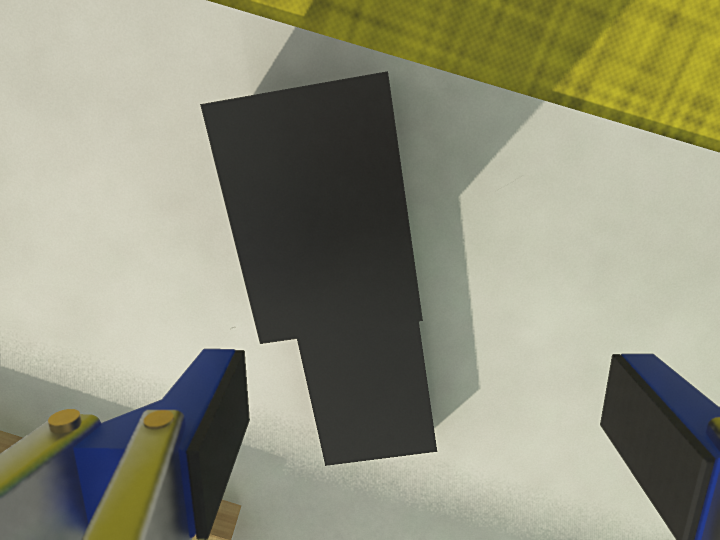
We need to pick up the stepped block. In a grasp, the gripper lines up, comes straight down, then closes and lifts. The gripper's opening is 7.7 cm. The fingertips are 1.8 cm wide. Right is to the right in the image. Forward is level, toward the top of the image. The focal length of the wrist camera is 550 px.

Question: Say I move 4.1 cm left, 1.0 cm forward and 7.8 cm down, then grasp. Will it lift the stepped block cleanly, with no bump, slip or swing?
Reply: No.

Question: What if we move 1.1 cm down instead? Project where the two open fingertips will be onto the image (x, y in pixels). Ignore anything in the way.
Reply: [257, 361] and [586, 364]

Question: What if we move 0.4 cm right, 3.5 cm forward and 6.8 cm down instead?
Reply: [298, 172] and [545, 174]

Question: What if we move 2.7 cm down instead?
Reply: [269, 331] and [563, 334]

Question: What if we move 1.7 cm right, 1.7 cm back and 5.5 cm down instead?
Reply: [340, 340] and [581, 343]

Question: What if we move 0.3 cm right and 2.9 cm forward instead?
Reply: [252, 256] and [641, 259]

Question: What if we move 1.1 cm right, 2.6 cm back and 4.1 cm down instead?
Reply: [319, 389] and [575, 392]

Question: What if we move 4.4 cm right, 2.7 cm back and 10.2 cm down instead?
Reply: [411, 312] and [602, 314]

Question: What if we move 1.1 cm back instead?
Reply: [251, 427] and [597, 432]
